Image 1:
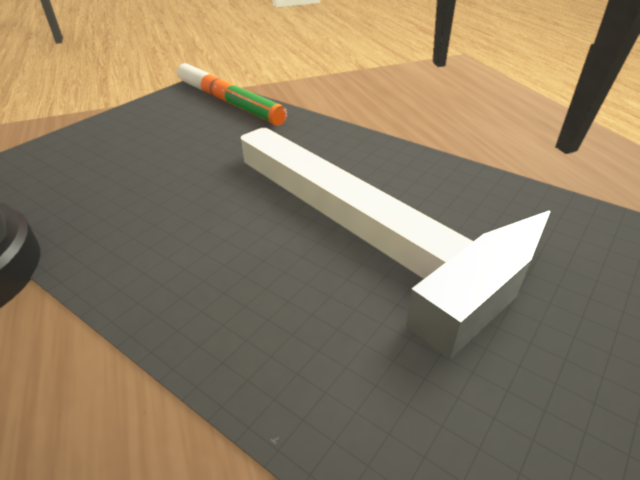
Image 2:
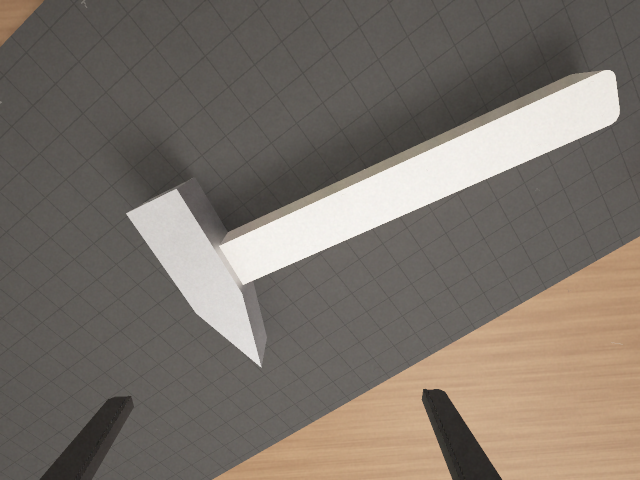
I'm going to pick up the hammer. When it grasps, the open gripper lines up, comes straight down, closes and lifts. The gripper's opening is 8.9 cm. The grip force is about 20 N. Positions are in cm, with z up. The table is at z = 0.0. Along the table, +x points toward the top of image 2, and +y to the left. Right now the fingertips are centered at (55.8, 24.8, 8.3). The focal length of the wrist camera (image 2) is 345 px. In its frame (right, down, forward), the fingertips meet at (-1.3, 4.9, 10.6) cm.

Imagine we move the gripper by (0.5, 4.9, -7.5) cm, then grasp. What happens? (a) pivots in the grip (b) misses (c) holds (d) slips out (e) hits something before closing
c

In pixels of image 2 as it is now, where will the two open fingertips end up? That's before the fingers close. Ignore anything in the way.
(103, 276) and (282, 273)

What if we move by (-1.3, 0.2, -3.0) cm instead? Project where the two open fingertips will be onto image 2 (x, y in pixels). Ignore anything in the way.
(170, 366) and (392, 361)
